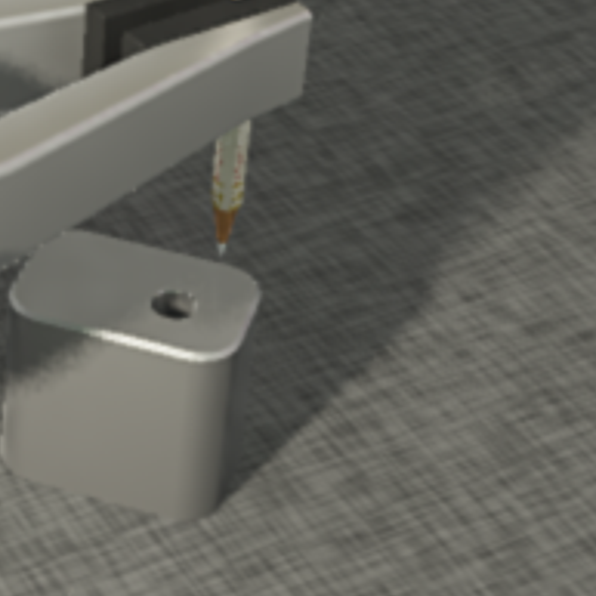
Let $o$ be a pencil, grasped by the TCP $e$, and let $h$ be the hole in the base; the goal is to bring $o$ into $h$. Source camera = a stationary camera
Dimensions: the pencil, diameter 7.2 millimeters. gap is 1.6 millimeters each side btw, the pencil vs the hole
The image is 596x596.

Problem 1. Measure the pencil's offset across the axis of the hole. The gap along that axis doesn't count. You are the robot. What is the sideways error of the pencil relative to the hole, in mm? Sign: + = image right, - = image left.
+9.5 mm
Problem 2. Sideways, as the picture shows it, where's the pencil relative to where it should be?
Too far right
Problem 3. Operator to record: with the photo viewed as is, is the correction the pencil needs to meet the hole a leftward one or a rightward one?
Leftward
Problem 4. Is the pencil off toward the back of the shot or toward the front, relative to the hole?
Toward the back
